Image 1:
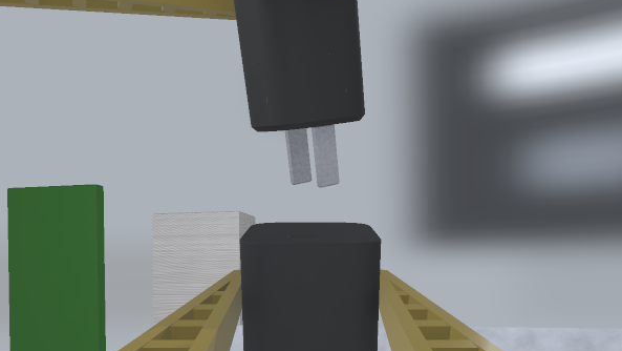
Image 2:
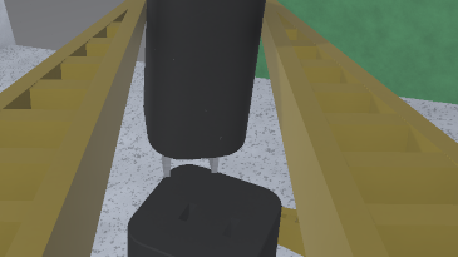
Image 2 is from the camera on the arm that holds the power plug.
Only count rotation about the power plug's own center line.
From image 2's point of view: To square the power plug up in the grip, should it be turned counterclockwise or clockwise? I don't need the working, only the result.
clockwise
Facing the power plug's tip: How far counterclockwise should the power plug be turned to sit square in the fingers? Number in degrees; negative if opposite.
11
